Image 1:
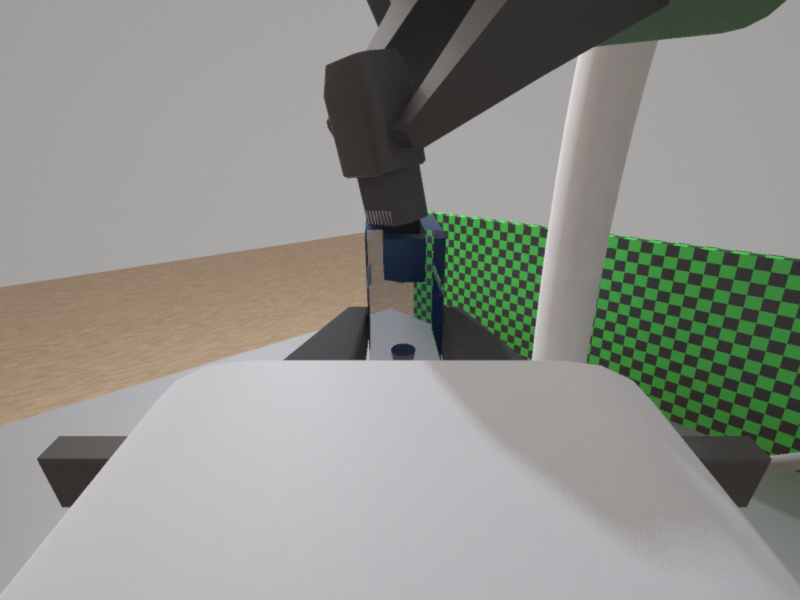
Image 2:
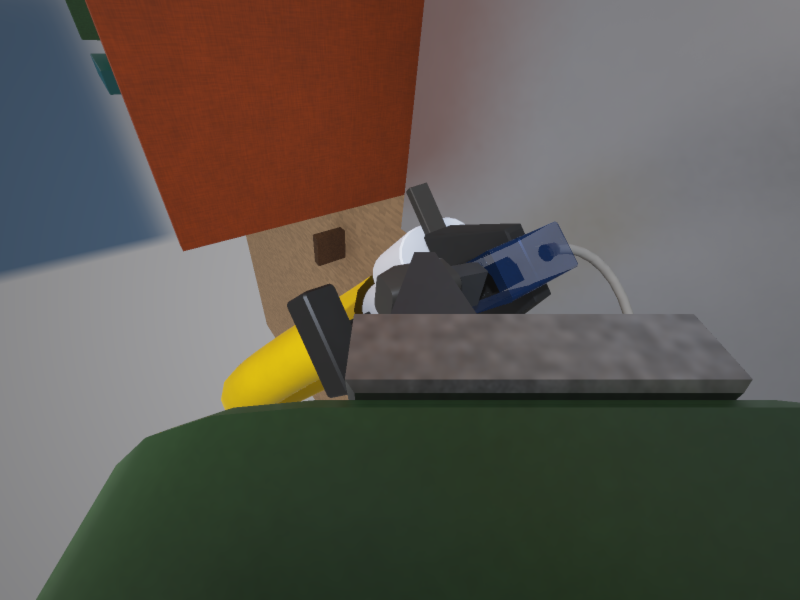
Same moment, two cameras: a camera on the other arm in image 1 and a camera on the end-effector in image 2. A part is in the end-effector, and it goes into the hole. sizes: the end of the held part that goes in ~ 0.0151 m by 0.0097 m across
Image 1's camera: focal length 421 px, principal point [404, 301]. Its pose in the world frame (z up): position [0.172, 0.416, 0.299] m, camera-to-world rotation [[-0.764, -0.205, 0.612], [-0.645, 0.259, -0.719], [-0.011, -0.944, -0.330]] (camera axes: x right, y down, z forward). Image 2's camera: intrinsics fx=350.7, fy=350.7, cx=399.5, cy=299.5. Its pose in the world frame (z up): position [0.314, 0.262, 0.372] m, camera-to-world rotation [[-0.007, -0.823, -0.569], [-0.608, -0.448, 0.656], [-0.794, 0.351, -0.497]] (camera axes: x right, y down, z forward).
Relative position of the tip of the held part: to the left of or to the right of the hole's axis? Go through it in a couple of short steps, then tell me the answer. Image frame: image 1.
Tip at [394, 220], hole at [402, 226]
Gap along the axis ≈ 1.5 mm
Pushed straight in, it lands at [394, 226]
Its miss has a component of 7.8 px left
Scale that way ≈ 3.82 px/mm
Offset = 7.8 / 3.82 = 2.0 mm
=> left
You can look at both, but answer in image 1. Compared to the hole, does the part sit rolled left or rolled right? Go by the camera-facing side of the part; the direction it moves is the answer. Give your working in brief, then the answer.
Across its tip, its midline runs from [381, 226] to [408, 215]
Matched to the hole, that would run from [376, 224] to [413, 216]
So it's rolled about 40° right
=> right
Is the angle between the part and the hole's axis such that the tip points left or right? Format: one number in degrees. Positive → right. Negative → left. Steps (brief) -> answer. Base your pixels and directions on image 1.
Tip at [394, 220]
30 mm back along its center line: [368, 94]
If it were straight, that would be at [393, 91]
The difference has a component of 24.8 px left
At about 4.32 px/mm, that's 24.8 / 4.32 = 5.7 mm
Its back end leans asin(5.7 / 30) = 11° that way, so its tip points right
=> 11
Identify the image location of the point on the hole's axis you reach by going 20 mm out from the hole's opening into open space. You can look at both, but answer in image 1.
[402, 144]
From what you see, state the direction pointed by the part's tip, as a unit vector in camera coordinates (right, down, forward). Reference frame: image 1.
[0.19, 0.90, 0.40]
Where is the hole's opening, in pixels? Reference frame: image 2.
[480, 284]
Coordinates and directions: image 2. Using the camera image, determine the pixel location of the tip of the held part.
[475, 281]
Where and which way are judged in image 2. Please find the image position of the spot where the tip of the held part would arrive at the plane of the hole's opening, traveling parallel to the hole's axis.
[478, 279]
